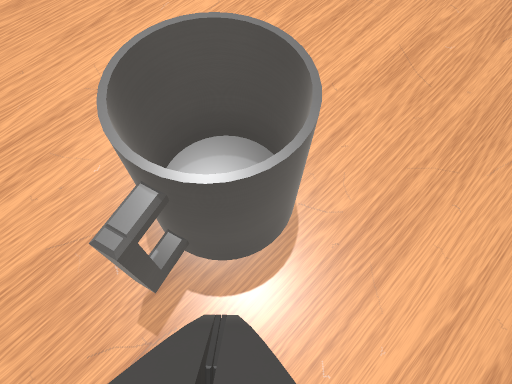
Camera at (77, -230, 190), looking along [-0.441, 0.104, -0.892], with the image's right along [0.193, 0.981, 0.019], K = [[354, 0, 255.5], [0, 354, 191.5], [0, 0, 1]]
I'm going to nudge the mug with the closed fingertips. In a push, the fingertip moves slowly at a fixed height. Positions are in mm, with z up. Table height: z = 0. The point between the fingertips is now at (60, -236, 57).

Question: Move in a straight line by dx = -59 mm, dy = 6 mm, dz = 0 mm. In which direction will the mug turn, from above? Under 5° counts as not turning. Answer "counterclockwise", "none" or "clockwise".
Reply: none
